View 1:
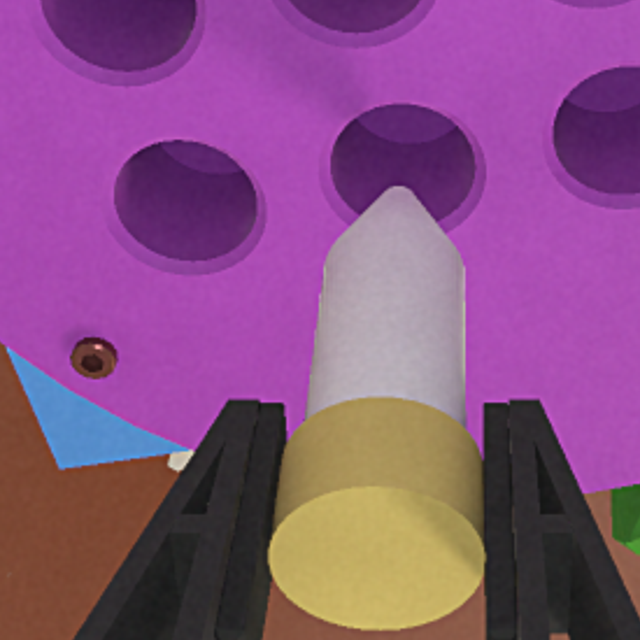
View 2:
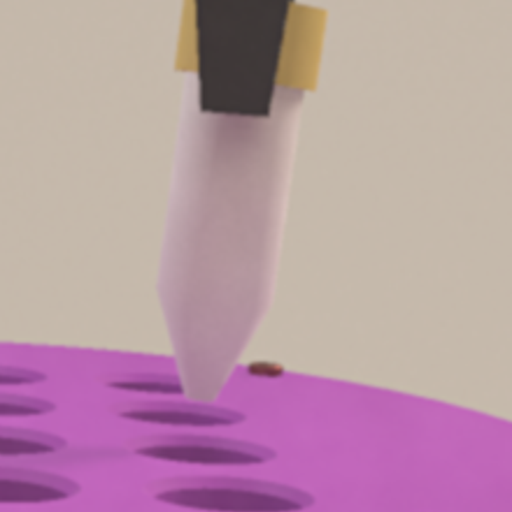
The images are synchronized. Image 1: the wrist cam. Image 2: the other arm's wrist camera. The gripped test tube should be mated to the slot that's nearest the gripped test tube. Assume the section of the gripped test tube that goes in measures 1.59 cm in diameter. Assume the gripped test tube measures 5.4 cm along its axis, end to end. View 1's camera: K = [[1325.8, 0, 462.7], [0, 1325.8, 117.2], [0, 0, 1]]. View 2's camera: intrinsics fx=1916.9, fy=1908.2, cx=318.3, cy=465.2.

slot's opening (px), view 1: (402, 173)
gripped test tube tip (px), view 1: (398, 199)
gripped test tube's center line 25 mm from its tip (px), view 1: (390, 338)
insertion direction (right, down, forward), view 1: [0.00, -0.48, 0.88]
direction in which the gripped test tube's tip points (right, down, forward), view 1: [-0.01, -0.54, 0.84]
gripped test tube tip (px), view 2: (199, 398)
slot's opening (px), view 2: (200, 449)
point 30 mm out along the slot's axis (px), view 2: (215, 231)
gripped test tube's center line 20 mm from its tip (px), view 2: (220, 254)
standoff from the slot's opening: 7 mm
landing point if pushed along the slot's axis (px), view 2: (196, 448)
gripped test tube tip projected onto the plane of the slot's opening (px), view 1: (401, 169)

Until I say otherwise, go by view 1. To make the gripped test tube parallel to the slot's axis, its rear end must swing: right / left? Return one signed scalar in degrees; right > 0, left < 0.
-0.7

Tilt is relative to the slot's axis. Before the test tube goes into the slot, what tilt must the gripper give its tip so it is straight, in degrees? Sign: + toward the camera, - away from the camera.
-3.8°

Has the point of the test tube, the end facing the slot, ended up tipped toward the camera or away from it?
Toward the camera

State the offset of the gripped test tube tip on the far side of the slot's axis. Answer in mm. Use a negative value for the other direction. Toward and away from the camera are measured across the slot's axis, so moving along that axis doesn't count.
-1
